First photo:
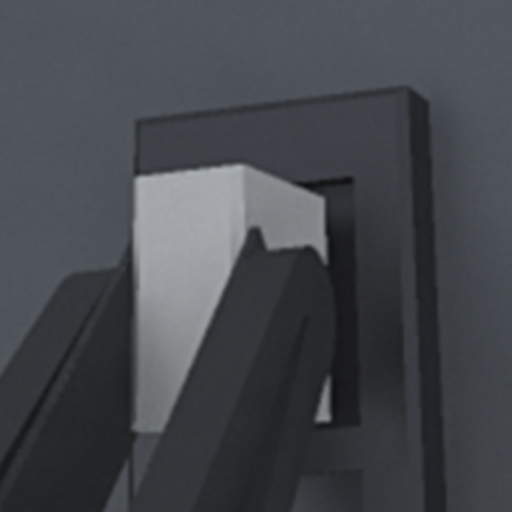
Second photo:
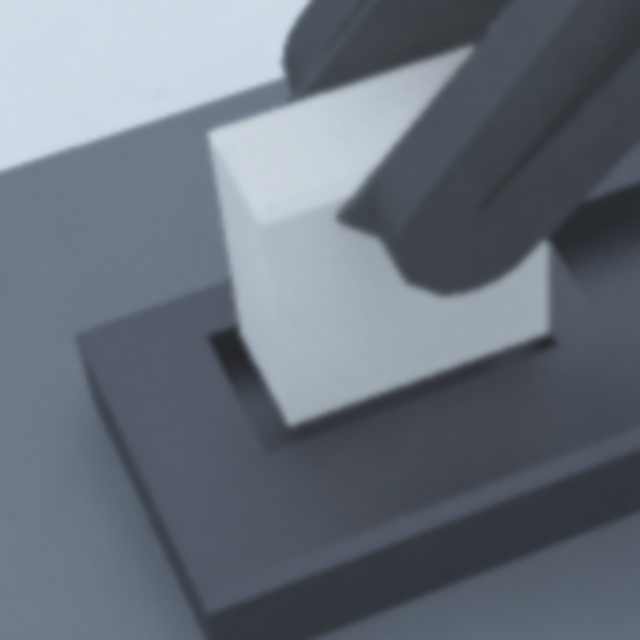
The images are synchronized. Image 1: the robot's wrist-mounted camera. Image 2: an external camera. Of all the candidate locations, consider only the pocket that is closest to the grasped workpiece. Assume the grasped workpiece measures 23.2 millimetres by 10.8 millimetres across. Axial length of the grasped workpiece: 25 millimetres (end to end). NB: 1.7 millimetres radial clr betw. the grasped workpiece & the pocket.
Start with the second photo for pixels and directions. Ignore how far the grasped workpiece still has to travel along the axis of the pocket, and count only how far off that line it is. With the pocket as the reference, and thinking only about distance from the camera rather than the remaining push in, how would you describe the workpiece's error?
Closer to the camera than the target
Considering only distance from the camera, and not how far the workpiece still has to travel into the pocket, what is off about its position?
It is too close to the camera
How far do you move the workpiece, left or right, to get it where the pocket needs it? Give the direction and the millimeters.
1.1 mm left
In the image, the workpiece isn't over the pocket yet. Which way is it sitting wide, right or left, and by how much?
Right, 1.1 mm
